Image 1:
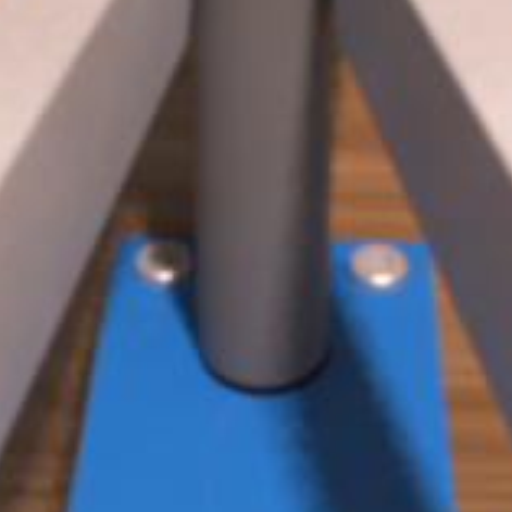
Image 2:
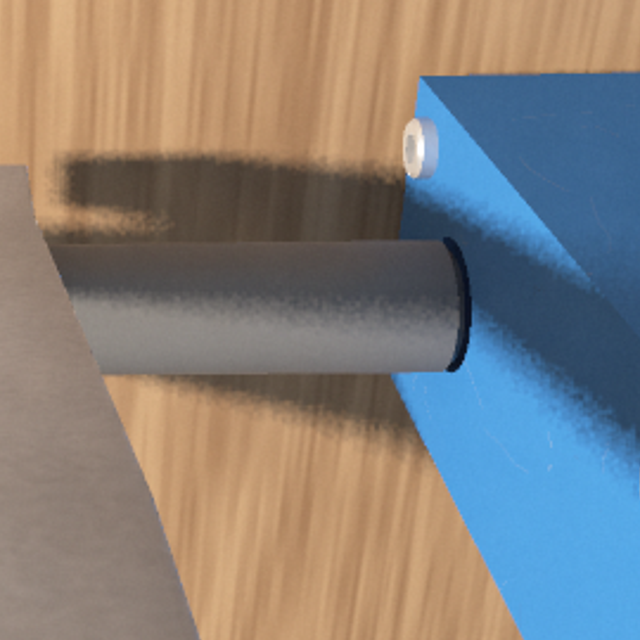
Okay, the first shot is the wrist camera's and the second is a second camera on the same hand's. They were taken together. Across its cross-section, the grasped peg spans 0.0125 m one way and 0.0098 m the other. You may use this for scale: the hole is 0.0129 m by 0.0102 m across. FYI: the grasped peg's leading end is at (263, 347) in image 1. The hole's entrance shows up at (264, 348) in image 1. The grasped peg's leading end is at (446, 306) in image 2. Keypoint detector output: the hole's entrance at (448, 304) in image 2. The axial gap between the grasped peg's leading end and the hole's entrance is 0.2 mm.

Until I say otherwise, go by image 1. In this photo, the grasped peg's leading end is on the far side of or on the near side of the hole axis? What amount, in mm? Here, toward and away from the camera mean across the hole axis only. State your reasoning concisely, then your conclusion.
Image 1: leading end at (263, 347), hole at (264, 348)
Image 2: leading end at (446, 306), hole at (448, 304)
Let g be the gap along the axis, d the offset away from image 1's camera, and s the offset to the right in image 1
s ≈ -0.1 mm
In image 1 it looks 0.1 mm out along the axis: 0.74 g + 0.67 d = 0.1
In image 2 it looks 0.2 mm out along the axis: 0.95 g + 0.28 d - 0.14 s = 0.2
Solving: g = 0.2 mm, d = -0.1 mm
So: 0.1 mm to the near side
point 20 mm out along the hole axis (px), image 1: (264, 179)
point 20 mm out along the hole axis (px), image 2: (236, 307)
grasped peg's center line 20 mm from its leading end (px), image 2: (234, 308)
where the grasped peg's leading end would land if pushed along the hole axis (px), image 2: (448, 306)
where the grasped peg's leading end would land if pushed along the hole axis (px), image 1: (263, 348)
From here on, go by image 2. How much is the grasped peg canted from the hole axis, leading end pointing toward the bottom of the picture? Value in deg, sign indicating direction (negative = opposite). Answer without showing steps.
0
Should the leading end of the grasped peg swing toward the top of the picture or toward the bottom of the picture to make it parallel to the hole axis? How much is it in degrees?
0°
